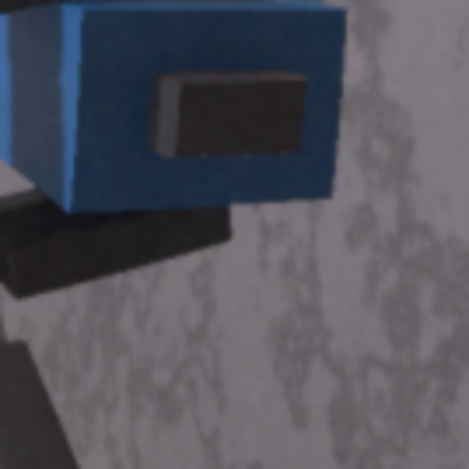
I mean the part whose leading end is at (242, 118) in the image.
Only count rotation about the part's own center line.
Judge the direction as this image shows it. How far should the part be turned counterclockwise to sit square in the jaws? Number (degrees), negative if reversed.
12
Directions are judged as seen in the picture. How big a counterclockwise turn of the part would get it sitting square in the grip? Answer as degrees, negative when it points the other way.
12
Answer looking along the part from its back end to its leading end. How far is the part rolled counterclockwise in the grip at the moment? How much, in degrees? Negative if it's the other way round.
12
